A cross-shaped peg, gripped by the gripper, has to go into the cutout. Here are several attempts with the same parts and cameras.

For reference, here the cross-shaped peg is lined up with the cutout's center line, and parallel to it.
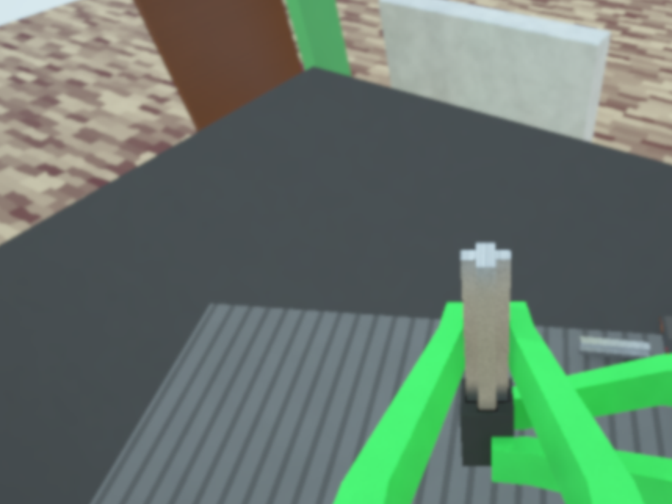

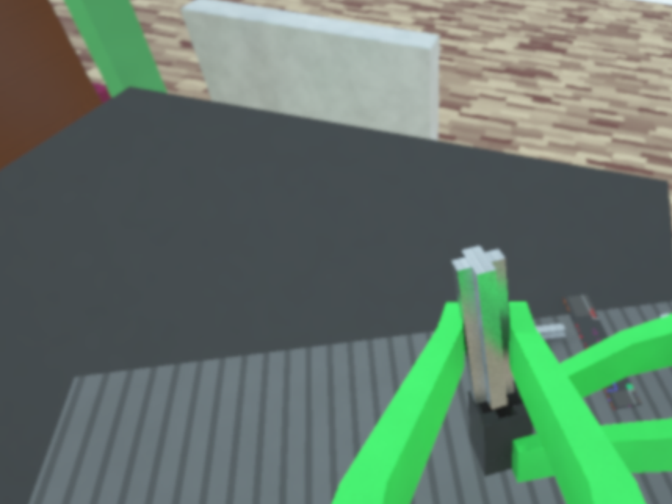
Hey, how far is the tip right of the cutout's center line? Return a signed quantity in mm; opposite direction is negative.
-3.3
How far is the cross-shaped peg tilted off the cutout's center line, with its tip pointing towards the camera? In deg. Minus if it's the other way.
-4
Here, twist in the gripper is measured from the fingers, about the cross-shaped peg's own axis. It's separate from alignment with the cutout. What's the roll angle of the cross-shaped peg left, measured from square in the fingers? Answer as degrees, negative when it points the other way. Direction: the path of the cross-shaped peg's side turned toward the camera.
-19

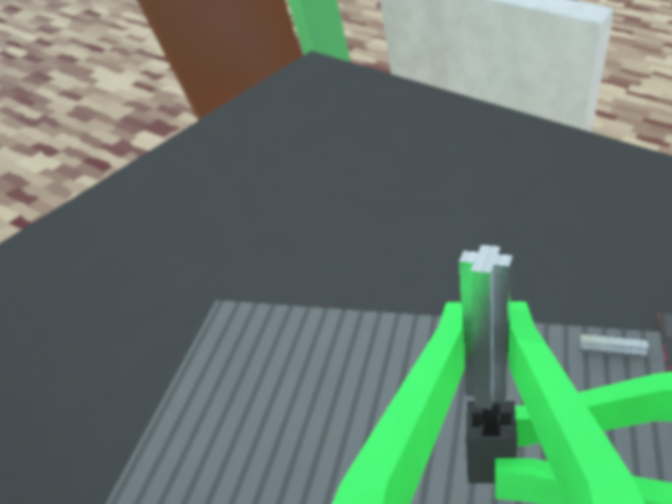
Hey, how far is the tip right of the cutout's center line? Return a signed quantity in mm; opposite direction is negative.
-1.8
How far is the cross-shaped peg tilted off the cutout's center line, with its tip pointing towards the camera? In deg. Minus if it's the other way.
0
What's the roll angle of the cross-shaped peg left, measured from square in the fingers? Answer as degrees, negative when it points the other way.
+12
